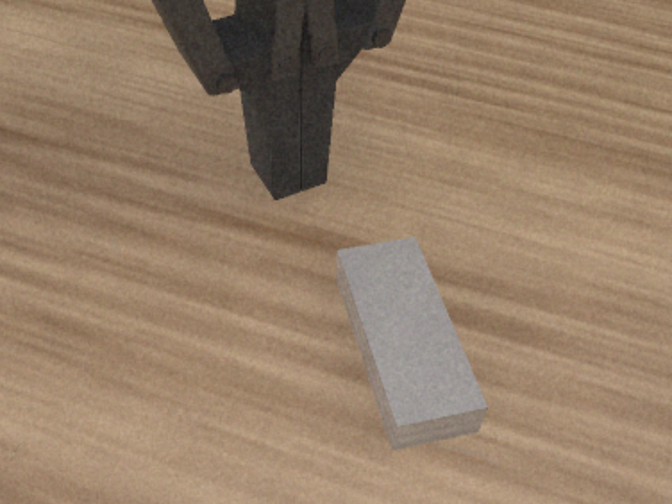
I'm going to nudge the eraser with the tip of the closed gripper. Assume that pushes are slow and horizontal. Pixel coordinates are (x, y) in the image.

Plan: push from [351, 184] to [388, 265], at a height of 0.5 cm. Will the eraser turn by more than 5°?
No
